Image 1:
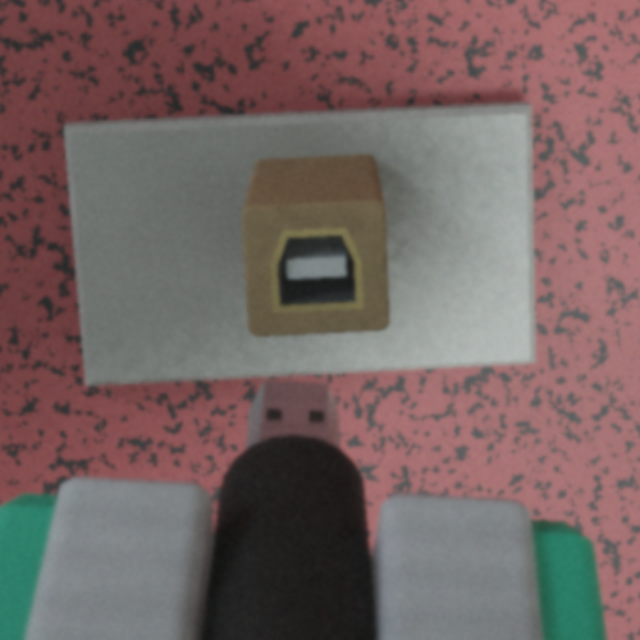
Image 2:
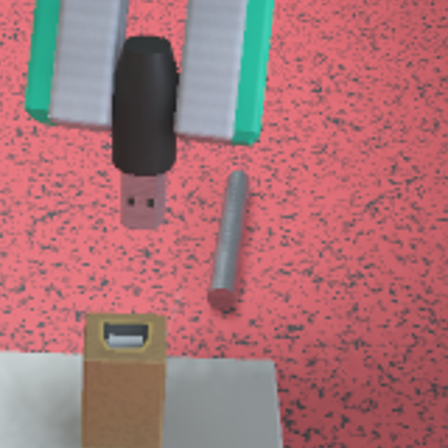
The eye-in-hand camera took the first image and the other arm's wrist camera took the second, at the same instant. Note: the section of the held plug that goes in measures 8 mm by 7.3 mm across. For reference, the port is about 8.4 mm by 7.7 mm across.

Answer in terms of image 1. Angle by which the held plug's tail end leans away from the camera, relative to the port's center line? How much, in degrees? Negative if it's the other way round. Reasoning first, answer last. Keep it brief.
Tip at [293, 416]
20 mm back along its center line: [290, 572]
If it were straight, that would be at [285, 548]
The difference has a component of 24.1 px away from the camera
At about 12.92 px/mm, that's 24.1 / 12.92 = 1.9 mm
Its tail end leans asin(1.9 / 20) = 5° that way, so its tip points towards the camera
Answer: 5
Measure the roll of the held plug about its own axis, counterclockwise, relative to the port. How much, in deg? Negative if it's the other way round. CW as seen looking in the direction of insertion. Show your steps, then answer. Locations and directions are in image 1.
Across its tip, its midline runs from [248, 415] to [338, 418]
Matched to the port, that would run from [248, 419] to [338, 414]
So it's rolled about 6° clockwise
Answer: -6
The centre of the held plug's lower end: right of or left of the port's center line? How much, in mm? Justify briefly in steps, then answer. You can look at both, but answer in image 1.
Tip at [293, 416], port at [316, 270]
Gap along the axis ≈ 22.3 mm
Pushed straight in, it lands at [299, 321]
Its miss has a component of 15.0 px left
Scale that way ≈ 9.18 px/mm
Offset = 15.0 / 9.18 = 1.6 mm
Answer: 1.6 mm left
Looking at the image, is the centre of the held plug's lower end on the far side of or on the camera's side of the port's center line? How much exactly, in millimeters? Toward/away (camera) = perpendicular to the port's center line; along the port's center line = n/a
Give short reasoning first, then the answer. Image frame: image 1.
Image 1: tip at [293, 416], port at [316, 270]
Image 2: tip at [141, 220], port at [125, 335]
Let g be the gap along the axis, d the offset away from image 1's camera, and s the offset to the right in image 1
s ≈ -1.6 mm
In image 1 it looks 12.9 mm out along the axis: 0.33 g + 0.94 d + 0.02 s = 12.9
In image 2 it looks 21.1 mm out along the axis: 0.79 g + 0.62 d + 0.05 s = 21.1
Solving: g = 22.1 mm, d = 6.0 mm
Answer: 6.0 mm to the far side
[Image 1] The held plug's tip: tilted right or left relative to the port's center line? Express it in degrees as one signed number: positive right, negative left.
-1
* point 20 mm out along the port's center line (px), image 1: [314, 343]
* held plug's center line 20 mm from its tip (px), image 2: [144, 121]
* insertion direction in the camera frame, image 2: [-0.07, 0.82, 0.57]
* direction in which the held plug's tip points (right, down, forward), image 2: [-0.05, 0.87, 0.49]
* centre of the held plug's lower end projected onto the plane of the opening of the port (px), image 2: [137, 317]
